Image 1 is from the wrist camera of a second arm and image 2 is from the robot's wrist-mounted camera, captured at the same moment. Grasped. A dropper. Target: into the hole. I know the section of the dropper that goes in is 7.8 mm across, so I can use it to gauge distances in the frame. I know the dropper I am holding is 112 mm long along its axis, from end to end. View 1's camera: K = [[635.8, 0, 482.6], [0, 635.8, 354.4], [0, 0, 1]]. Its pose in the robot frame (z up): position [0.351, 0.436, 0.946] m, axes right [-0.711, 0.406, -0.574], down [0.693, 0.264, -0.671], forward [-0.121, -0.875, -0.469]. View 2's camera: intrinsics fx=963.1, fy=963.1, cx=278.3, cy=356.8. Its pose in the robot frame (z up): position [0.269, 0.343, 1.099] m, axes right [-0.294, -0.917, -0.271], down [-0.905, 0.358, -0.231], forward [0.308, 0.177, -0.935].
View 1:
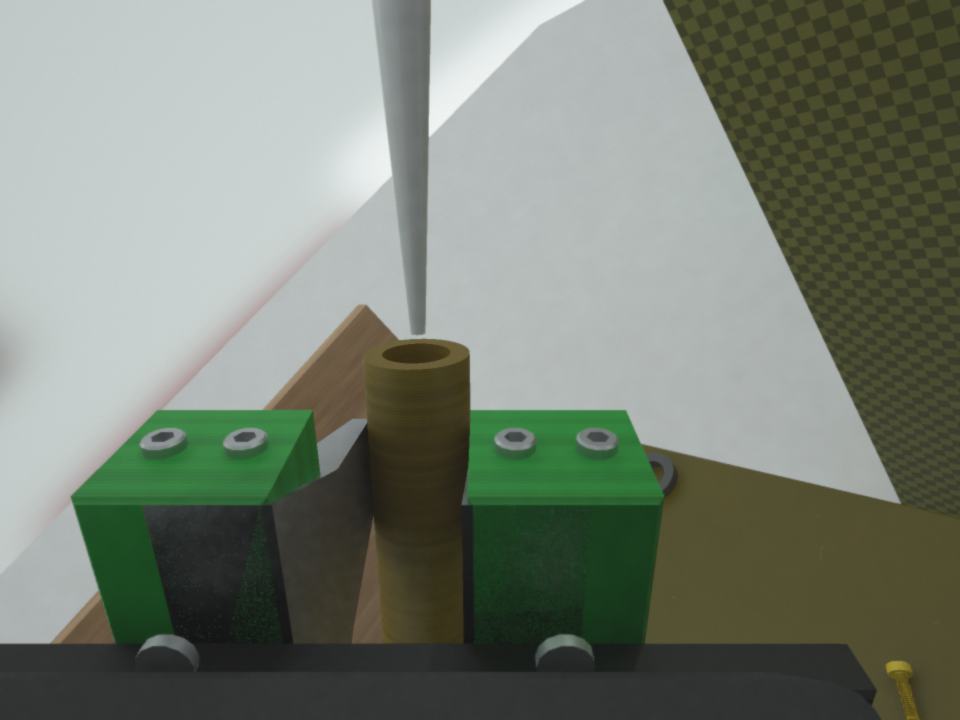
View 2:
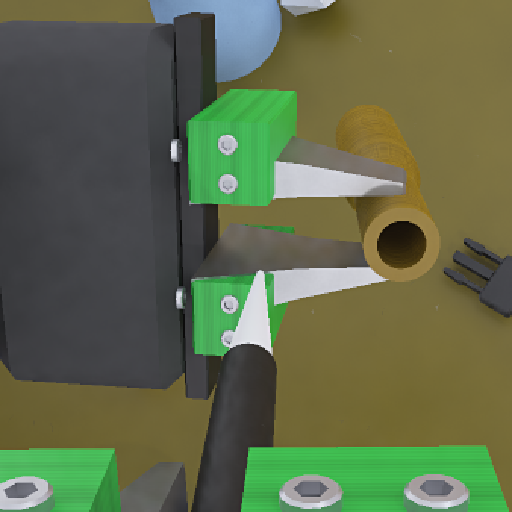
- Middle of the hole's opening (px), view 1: (416, 353)
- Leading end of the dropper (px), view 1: (418, 333)
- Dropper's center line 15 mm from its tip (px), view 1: (410, 184)
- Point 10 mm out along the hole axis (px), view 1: (413, 288)
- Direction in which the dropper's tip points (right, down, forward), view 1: [0.02, 0.96, 0.28]
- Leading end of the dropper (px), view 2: (260, 274)
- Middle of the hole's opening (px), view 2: (401, 244)
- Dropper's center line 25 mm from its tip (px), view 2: (255, 314)
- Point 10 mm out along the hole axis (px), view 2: (405, 258)
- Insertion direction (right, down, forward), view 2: [0.03, -0.38, 0.92]
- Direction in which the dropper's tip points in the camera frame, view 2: [0.02, -0.37, 0.93]
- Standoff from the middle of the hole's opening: 11.0 mm
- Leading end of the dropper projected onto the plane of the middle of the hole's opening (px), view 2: (262, 258)
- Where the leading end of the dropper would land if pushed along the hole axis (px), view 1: (422, 431)
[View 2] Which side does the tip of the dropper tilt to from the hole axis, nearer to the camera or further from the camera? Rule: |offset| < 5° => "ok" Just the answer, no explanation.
ok
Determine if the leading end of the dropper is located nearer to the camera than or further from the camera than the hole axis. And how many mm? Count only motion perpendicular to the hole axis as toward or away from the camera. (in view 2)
Further, 0.6 mm
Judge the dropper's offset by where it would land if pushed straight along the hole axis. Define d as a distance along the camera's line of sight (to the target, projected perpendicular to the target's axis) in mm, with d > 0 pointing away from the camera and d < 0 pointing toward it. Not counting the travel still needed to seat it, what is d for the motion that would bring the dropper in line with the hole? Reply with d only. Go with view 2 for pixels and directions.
-0.6
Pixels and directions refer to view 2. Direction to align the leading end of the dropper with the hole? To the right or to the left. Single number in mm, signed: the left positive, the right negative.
-29.7
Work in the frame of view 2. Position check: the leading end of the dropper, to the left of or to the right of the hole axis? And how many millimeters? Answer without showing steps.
Left, 29.7 mm
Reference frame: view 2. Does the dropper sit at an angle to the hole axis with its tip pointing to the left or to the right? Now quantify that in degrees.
Left, 0.8°
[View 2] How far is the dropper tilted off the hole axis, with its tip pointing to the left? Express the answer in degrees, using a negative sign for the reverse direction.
0.8
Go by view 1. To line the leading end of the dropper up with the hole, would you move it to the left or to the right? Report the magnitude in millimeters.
Left, 0.3 mm
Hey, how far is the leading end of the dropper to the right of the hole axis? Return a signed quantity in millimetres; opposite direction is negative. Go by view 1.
0.3
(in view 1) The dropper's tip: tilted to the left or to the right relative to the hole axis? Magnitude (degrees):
Right, 0.5°
